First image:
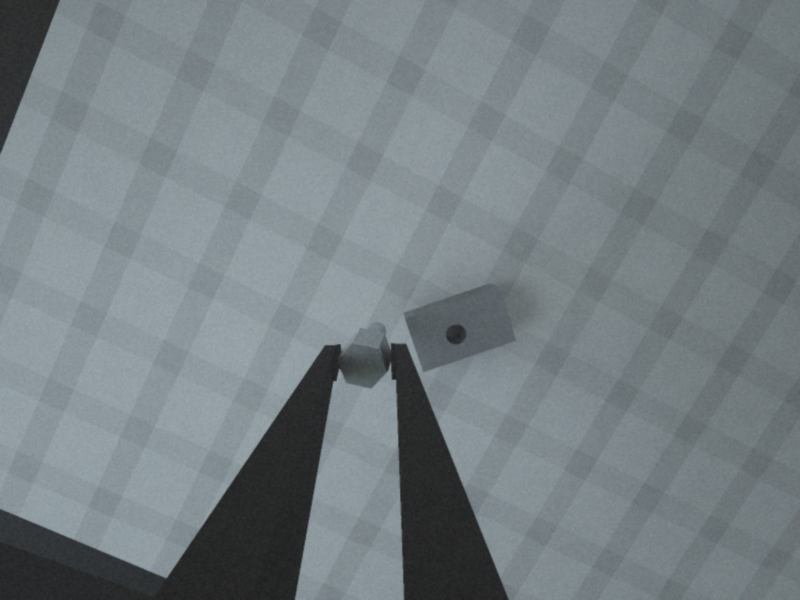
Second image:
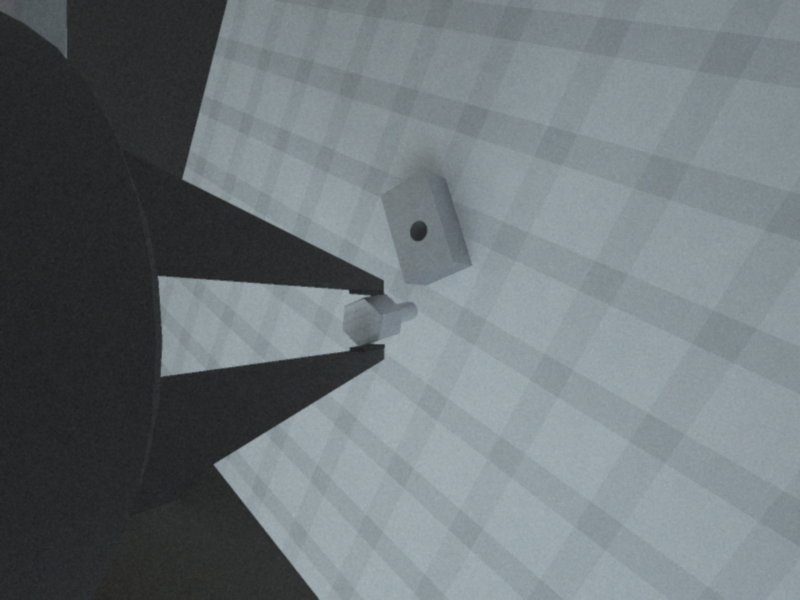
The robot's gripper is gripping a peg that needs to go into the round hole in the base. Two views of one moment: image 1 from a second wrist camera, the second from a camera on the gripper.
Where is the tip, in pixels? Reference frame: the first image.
(376, 330)
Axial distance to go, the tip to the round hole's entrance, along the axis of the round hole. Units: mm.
3.6 mm
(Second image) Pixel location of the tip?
(409, 310)
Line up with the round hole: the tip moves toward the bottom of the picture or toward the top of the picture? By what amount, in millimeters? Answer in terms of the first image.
Down, 2.6 mm
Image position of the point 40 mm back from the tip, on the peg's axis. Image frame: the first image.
(362, 364)
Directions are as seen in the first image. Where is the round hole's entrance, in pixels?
(456, 334)
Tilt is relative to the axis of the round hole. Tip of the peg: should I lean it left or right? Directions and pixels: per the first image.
Left.
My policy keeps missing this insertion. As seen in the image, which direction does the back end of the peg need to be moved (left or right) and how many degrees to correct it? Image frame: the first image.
Right, 6 degrees
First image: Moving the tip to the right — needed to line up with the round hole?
Yes
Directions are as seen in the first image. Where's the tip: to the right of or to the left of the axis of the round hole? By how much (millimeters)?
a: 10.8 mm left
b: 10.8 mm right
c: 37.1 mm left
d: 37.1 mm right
c
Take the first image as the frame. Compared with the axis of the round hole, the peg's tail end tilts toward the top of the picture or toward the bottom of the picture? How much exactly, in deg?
Down, 8°
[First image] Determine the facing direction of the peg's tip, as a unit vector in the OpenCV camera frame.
[0.08, -0.27, 0.96]
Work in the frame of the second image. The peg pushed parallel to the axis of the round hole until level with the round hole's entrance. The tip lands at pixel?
(413, 310)
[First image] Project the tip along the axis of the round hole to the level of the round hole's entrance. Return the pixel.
(377, 329)
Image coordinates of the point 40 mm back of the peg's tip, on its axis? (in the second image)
(362, 322)
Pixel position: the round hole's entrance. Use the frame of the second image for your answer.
(418, 231)
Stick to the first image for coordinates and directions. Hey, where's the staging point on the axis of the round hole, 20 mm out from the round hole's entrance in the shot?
(463, 343)
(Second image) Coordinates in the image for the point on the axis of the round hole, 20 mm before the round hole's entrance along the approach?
(393, 224)
